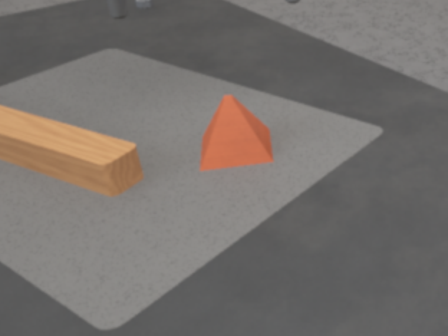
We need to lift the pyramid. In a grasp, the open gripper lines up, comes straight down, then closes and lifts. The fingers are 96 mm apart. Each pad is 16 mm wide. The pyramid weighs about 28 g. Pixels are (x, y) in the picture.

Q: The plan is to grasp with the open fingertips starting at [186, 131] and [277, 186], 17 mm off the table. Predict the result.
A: A finger catches its edge, and pushes it aside.
